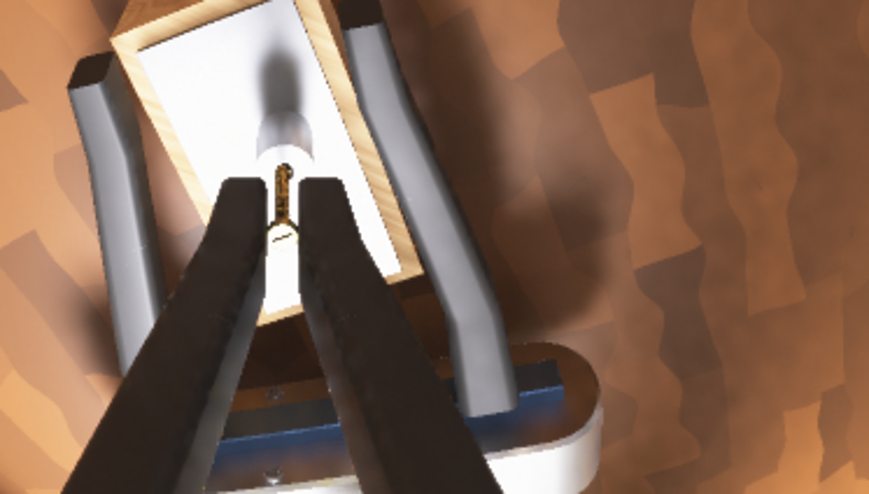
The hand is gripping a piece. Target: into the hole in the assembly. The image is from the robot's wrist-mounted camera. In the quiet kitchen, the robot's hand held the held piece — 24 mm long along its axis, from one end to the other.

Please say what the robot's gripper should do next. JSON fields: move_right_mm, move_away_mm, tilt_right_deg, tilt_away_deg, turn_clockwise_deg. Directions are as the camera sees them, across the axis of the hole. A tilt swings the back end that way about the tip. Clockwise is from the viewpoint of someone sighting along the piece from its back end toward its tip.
{"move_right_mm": 0.5, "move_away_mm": 0.3, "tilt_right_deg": 0, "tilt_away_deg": 0, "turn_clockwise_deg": 0}
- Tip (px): [282, 171]
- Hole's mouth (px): [284, 172]
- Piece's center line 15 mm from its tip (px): [282, 210]
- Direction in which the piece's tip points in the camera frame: [0.00, -0.54, 0.84]
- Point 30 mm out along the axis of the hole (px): [285, 256]
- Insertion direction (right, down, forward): [0.00, -0.54, 0.84]
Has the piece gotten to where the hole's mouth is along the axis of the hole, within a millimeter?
Yes
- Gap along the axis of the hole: 0.2 mm
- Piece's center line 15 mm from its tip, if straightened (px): [282, 210]
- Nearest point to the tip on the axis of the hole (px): [284, 172]
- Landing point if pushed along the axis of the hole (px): [282, 171]
